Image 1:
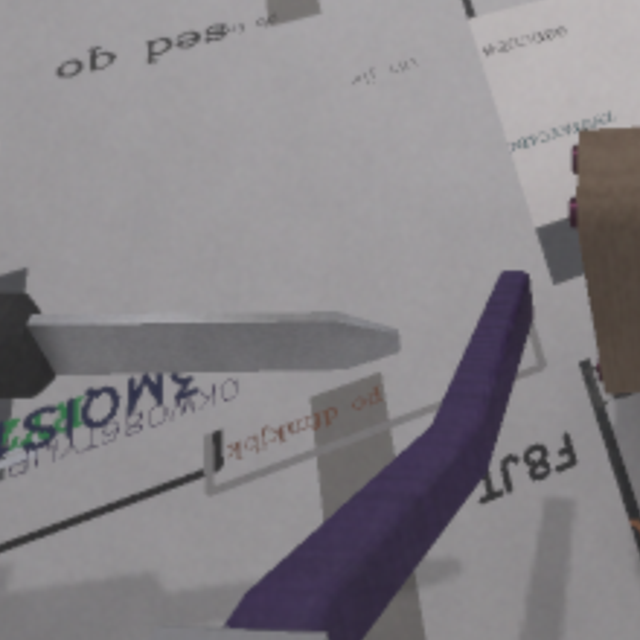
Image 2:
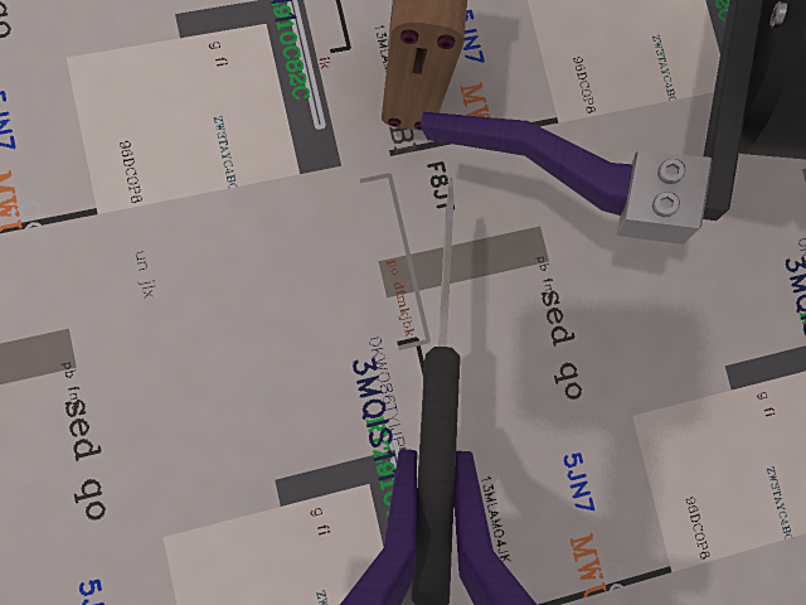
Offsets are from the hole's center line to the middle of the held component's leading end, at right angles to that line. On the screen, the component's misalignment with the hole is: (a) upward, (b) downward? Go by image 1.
(b) downward
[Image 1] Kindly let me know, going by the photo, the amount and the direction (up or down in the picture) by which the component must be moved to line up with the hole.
Up, 15 mm
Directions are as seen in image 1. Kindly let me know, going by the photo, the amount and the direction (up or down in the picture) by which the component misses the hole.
Down, 15 mm
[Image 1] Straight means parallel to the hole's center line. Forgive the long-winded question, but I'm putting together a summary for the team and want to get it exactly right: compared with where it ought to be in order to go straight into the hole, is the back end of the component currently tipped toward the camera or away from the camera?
Toward
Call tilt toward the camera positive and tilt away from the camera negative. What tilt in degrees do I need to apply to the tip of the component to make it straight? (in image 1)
+7°
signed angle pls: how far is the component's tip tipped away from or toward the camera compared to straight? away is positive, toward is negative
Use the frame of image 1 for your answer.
+7°
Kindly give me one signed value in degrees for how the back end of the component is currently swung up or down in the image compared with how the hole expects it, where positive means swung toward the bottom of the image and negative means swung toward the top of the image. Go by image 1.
-3°
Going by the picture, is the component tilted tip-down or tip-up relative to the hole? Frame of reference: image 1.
tip-down
